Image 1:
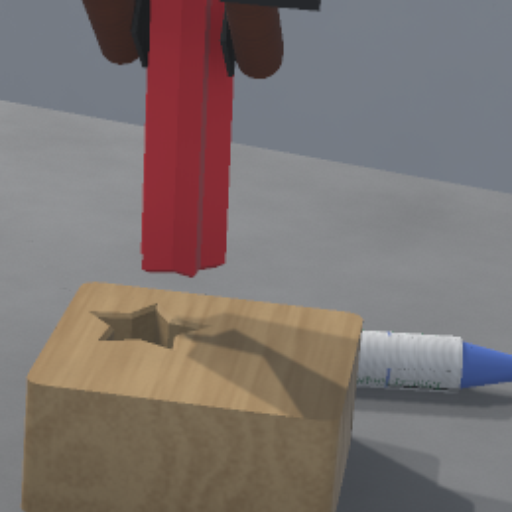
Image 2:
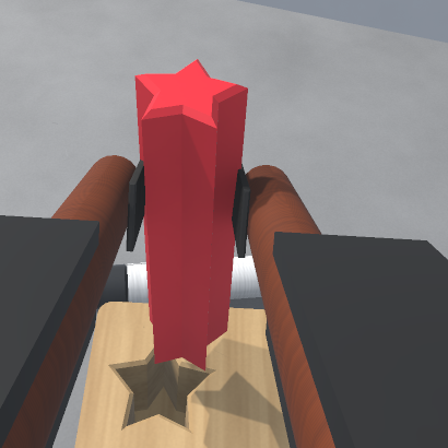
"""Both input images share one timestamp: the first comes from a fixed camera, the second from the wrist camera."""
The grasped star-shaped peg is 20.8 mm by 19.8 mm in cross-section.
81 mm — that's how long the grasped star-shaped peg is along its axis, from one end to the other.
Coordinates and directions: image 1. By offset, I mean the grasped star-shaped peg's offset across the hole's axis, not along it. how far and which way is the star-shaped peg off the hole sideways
7 mm right

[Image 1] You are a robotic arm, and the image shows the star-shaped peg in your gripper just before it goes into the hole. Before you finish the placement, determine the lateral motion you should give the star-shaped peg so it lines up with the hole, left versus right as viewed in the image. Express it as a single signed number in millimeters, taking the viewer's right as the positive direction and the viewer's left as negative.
-7 mm

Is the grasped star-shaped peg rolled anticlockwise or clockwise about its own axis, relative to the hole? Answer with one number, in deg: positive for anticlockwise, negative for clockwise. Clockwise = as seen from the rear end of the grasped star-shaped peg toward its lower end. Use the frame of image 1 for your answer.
-7

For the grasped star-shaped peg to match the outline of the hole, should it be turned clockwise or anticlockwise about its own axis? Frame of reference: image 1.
anticlockwise

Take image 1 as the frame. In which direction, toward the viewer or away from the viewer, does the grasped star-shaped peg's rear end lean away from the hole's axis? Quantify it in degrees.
away, 3°

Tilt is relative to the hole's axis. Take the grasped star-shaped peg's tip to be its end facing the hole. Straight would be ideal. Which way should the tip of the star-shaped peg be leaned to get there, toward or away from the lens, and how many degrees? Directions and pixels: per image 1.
Away from the lens, 3°

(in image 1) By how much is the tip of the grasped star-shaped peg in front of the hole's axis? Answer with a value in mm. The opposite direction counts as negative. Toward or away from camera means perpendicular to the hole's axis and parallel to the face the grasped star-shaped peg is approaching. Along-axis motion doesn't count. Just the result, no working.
-6

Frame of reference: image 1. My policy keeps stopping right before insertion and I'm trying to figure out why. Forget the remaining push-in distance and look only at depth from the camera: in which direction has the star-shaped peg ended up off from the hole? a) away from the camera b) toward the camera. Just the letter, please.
a

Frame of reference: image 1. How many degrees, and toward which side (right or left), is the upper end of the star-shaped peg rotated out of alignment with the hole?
2° to the left

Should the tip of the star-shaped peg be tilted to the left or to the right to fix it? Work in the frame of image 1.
The tip should be tilted to the left.
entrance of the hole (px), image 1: [146, 326]
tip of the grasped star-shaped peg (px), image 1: [178, 266]
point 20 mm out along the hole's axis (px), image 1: [151, 246]
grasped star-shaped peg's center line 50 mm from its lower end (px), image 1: [186, 58]
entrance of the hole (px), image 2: [161, 384]
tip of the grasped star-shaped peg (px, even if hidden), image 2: [186, 339]
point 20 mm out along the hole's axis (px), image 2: [162, 348]
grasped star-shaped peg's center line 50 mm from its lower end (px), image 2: [187, 208]
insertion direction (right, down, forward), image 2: [-0.07, 0.71, 0.70]
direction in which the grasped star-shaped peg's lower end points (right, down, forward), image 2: [-0.04, 0.74, 0.67]
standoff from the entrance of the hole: 13 mm
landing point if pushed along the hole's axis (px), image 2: [184, 363]
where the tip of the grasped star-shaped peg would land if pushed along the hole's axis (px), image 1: [175, 319]

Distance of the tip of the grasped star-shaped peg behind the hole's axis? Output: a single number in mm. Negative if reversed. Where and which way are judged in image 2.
6
